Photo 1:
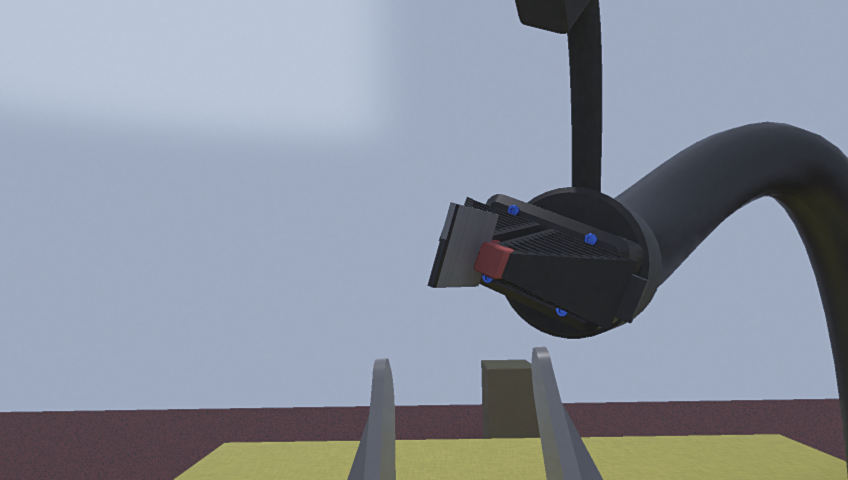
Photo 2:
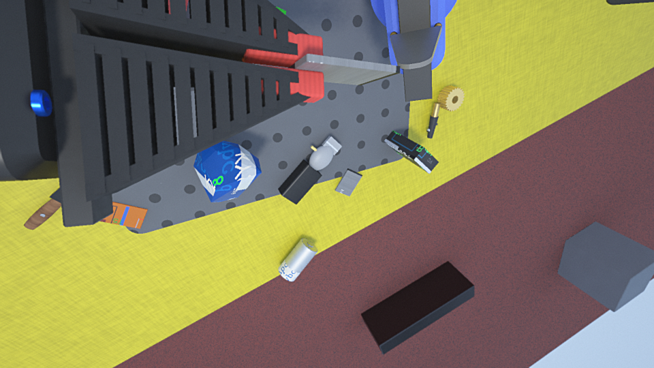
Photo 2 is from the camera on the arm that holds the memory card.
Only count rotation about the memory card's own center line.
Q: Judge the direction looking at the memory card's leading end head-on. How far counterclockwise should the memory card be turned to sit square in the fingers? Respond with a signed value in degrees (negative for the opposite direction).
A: -5
